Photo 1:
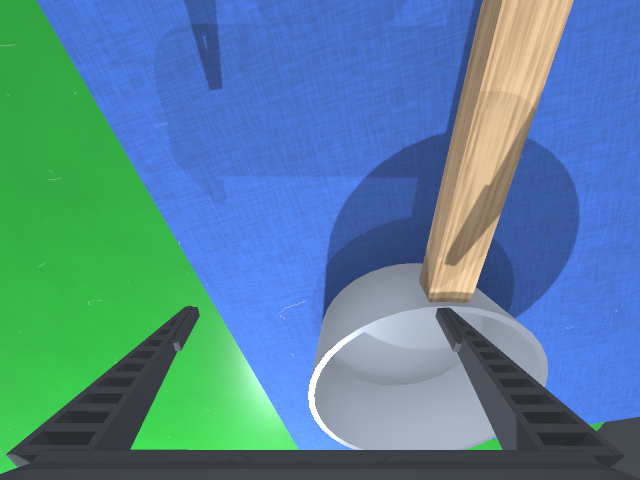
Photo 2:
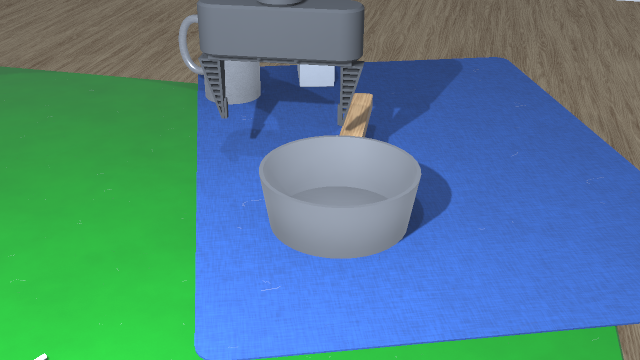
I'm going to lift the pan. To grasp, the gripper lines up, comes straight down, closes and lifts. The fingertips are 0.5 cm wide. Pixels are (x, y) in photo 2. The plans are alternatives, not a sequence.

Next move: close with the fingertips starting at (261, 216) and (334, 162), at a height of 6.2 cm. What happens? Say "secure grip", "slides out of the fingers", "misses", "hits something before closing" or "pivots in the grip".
misses

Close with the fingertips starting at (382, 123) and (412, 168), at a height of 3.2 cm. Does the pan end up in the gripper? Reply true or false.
false

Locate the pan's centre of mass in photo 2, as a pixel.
(340, 196)
